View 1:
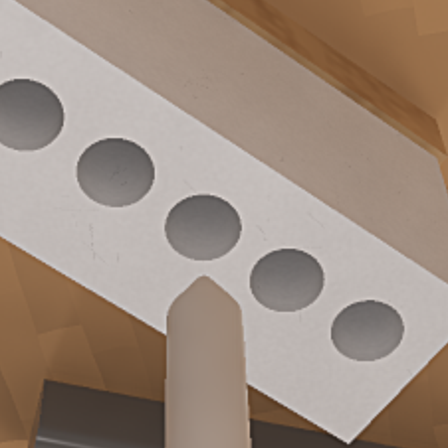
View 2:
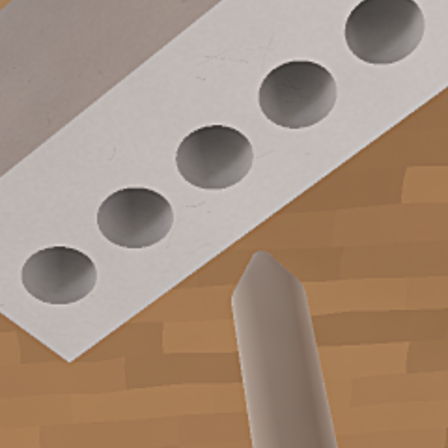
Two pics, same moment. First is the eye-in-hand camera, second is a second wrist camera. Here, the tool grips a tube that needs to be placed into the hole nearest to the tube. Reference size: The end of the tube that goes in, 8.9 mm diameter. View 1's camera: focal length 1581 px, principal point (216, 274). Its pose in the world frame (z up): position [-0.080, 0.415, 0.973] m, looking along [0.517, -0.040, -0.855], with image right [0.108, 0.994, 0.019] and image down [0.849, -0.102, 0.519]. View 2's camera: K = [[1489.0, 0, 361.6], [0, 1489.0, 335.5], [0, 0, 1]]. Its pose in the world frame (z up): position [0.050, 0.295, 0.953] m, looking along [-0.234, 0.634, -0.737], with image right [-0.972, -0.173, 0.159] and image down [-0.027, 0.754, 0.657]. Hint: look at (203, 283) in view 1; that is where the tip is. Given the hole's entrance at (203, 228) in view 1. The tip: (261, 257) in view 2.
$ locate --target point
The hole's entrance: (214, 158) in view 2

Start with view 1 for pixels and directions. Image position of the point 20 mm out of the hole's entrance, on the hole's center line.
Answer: (205, 308)
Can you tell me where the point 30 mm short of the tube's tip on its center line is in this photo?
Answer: (207, 433)
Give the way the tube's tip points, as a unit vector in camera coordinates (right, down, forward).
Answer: [-0.02, -0.52, 0.85]
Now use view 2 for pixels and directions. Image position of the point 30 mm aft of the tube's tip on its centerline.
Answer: (292, 430)
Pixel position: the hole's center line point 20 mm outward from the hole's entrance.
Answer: (229, 251)
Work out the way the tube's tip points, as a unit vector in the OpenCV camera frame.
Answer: [-0.16, -0.66, 0.74]
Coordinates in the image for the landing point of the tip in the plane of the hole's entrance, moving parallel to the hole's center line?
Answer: (244, 161)
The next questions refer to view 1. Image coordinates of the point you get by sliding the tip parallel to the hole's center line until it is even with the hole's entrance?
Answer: (202, 201)
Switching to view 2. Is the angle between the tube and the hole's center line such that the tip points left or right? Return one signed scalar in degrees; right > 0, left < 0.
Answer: 0.0
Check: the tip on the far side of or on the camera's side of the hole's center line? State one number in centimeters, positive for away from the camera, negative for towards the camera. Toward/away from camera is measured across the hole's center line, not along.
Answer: +0.13
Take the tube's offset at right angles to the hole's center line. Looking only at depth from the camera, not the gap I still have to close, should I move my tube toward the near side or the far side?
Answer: Toward the near side.
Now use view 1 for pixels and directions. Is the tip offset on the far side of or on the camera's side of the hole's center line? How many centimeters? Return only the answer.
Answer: camera's side, 0.40 cm
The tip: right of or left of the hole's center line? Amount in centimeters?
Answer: left, 0.01 cm
